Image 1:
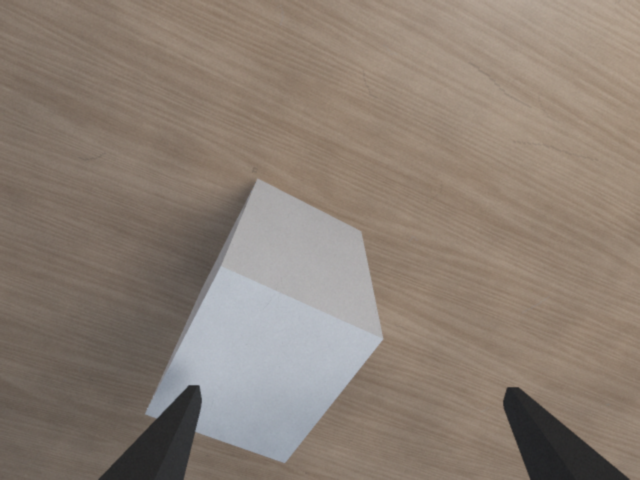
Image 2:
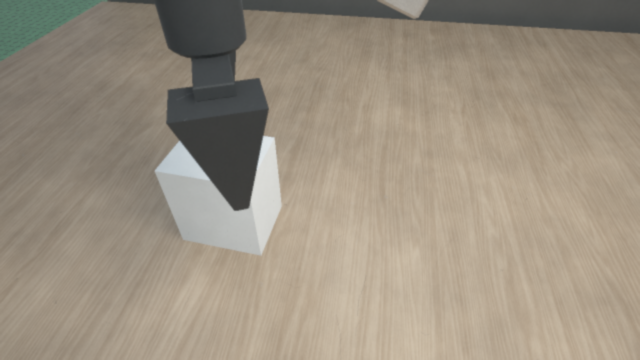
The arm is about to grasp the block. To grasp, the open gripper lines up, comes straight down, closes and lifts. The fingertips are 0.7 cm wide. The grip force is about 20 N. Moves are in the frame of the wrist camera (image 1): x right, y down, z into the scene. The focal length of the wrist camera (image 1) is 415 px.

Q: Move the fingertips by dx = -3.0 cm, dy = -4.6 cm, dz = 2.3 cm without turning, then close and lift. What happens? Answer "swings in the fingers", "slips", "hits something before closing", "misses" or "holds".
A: slips

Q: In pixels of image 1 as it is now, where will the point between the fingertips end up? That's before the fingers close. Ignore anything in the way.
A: (258, 229)
